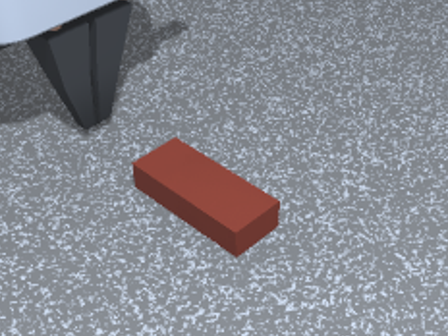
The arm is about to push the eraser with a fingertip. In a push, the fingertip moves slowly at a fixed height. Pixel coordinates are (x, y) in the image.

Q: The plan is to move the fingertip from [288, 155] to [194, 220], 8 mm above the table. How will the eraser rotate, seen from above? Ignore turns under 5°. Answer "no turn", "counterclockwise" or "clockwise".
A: clockwise
